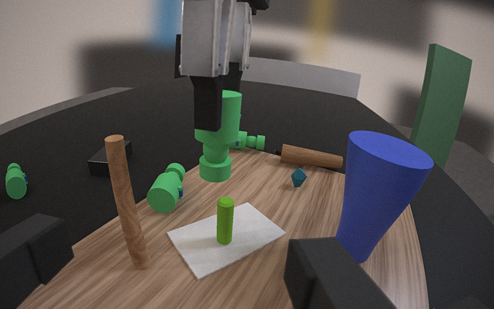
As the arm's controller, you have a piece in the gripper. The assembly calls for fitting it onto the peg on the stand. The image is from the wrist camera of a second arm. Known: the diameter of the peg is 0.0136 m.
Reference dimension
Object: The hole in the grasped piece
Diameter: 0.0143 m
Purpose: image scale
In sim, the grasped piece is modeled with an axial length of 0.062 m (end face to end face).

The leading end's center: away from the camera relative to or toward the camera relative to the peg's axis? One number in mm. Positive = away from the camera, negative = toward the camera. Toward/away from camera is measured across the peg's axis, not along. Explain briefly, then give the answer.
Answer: Leading end at (215, 174), peg at (225, 199)
Gap along the axis ≈ 18.8 mm
Pushed straight on, it lands at (214, 194)
Its miss has a component of 4.8 px away from the camera
Scale that way ≈ 0.72 px/mm
Offset = 4.8 / 0.72 = 6.7 mm
Answer: +6.7
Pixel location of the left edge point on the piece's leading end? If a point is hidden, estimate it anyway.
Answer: (199, 173)
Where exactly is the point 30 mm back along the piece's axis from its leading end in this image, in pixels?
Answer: (216, 137)
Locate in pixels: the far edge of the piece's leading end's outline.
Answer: (215, 167)
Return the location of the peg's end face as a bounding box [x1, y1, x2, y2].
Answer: [219, 196, 232, 203]
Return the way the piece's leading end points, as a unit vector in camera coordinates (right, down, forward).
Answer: [-0.09, 0.91, 0.41]
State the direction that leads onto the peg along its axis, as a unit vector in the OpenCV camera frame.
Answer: [-0.09, 0.91, 0.41]
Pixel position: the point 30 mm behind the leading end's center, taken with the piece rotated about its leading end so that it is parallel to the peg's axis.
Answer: (216, 137)
